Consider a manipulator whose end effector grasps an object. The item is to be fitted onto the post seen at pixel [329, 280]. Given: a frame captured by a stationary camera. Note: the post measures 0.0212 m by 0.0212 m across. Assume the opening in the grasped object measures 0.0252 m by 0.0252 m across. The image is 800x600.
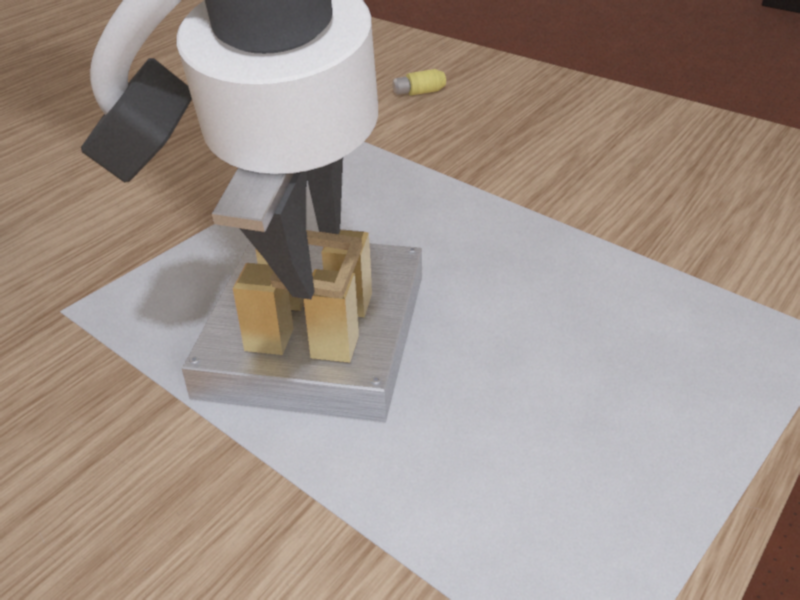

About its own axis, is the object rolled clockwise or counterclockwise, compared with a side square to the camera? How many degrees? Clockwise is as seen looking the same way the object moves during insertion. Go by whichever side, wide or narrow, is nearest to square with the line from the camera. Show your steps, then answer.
Across its lower end, its midline runs from [283, 260] to [353, 271]
Square to the camera, that would run from [281, 272] to [354, 259]
So it's rolled about 26° clockwise
=> clockwise, 26°
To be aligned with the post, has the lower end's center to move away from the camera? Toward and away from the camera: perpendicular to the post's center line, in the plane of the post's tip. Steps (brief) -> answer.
Lower end at [318, 266], post at [329, 280]
Gap along the axis ≈ 22.1 mm
Pushed straight on, it lands at [321, 302]
Its miss has a component of 21.0 px towards the camera
Scale that way ≈ 1.27 px/mm
Offset = 21.0 / 1.27 = 16.5 mm
=> yes
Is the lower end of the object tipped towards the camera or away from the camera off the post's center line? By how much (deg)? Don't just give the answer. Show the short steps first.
Lower end at [318, 266]
10 mm back along its center line: [315, 251]
If it were straight, that would be at [316, 248]
The difference has a component of 2.1 px towards the camera
At about 1.27 px/mm, that's 2.1 / 1.27 = 1.7 mm
Its top leans asin(1.7 / 10) = 10° that way, so its lower end points away from the camera
=> away, 10°
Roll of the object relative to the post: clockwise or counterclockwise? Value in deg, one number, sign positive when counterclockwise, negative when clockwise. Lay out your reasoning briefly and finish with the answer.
Across its lower end, its midline runs from [283, 260] to [353, 271]
Matched to the post, that would run from [282, 262] to [354, 269]
So it's rolled about 5° clockwise
=> -5
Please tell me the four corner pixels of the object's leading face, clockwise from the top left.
[295, 235], [363, 245], [342, 299], [271, 287]
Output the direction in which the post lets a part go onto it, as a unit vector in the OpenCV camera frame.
[0.02, 0.77, 0.64]
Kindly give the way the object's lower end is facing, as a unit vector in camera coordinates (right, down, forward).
[0.05, 0.65, 0.76]
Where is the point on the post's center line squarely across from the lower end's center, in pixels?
[325, 244]
